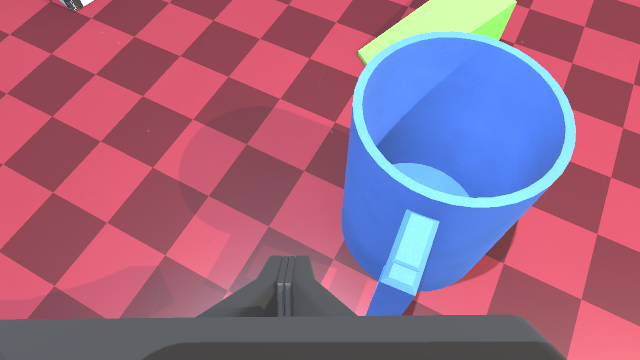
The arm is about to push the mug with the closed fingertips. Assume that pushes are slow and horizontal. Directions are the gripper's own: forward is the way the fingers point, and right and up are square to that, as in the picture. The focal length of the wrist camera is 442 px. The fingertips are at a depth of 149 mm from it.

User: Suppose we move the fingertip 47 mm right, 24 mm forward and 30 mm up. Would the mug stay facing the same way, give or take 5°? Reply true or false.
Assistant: true

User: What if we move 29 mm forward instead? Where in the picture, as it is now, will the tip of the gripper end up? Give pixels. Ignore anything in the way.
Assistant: [294, 253]

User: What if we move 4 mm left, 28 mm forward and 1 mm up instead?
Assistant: [283, 251]
